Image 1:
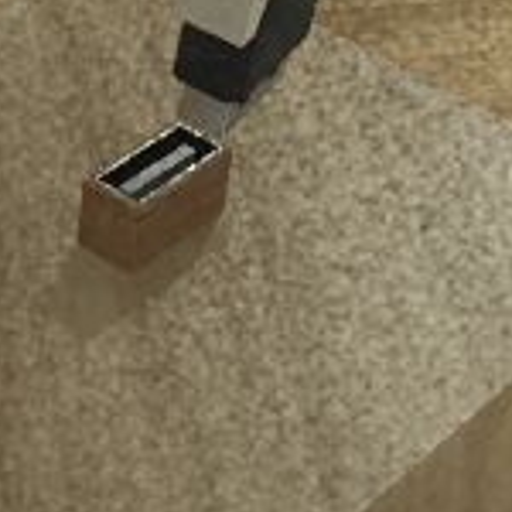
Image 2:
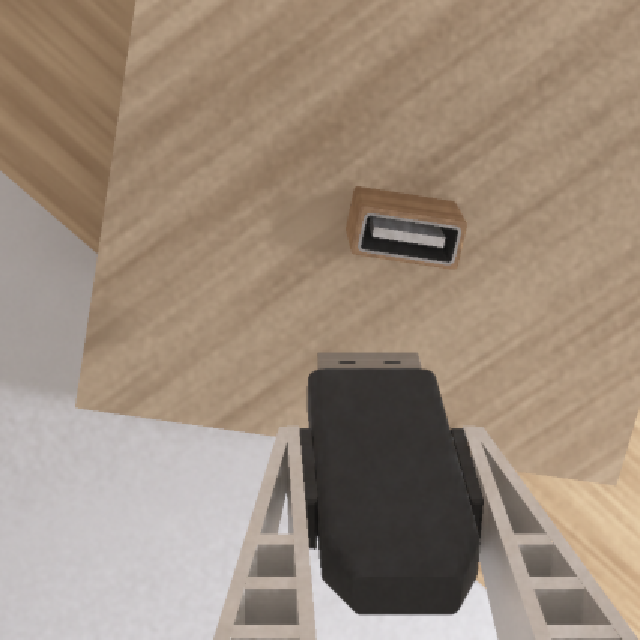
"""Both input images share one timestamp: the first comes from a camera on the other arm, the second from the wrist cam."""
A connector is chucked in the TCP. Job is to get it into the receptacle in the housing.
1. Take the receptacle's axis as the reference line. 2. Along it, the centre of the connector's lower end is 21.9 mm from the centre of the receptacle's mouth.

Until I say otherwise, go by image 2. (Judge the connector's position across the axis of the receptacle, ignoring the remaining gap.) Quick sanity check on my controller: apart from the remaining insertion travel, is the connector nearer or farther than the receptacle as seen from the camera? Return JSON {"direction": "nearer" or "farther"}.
{"direction": "farther"}
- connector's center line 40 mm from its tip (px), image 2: (399, 552)
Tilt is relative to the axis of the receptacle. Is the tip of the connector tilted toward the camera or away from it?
toward
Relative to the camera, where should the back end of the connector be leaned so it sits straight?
Toward the camera
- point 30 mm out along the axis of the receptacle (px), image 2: (440, 319)
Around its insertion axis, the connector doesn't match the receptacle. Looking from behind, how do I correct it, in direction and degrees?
Clockwise by 10°
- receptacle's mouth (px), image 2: (409, 239)
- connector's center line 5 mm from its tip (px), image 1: (238, 64)
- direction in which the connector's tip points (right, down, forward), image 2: [0.00, -0.33, 0.94]
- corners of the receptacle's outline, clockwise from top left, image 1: (97, 179), (179, 125), (219, 147), (137, 202)
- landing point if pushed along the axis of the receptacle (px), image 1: (210, 239)
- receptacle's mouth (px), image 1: (159, 163)
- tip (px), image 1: (230, 96)
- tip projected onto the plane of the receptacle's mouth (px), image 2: (352, 304)
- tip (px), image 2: (366, 367)
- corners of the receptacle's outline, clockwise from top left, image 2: (367, 215), (459, 229), (451, 263), (359, 249)
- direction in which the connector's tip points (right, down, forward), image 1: [-0.13, 0.76, 0.64]
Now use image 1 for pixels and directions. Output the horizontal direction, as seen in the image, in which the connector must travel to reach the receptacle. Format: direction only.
left
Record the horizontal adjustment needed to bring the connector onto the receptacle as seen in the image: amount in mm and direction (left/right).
7.8 mm left
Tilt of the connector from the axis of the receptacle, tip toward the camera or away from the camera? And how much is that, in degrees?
away, 3°
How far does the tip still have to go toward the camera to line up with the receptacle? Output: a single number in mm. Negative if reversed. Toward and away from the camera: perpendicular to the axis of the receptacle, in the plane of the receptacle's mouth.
-14.6
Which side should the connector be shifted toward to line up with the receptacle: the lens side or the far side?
the far side
